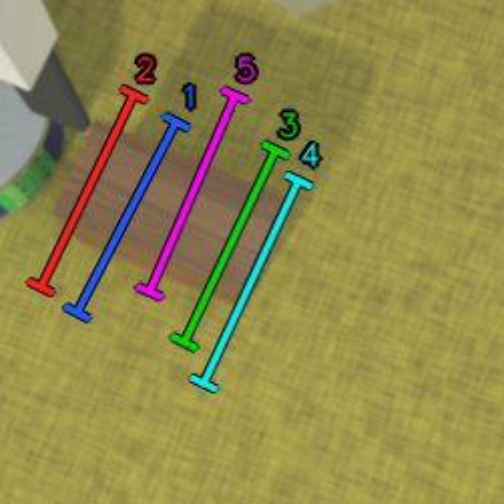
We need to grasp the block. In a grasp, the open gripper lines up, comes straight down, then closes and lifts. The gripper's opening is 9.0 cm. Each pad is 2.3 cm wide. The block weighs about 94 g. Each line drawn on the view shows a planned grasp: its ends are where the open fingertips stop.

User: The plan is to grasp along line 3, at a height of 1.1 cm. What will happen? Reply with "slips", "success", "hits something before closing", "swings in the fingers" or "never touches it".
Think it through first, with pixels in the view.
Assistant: Open fingertips: (184, 342) and (275, 149)
Way in: clear.
The fingers overlap it by 4.2 cm from their tips.
Width at the pads: 3.9 cm
Once gripped, the pads press on it head-on.
Weight: about 94 g
Center of mass: (173, 221), 2.3 cm horizontally from the middle of where it's gripped
The pads can hold that.
Answer: success
